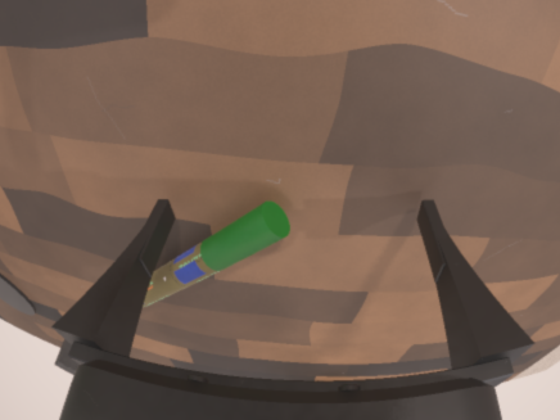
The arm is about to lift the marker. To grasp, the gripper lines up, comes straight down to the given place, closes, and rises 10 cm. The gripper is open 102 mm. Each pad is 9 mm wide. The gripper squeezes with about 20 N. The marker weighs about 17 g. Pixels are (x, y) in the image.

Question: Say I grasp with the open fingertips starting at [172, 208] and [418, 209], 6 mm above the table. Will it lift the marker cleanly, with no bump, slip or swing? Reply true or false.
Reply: false
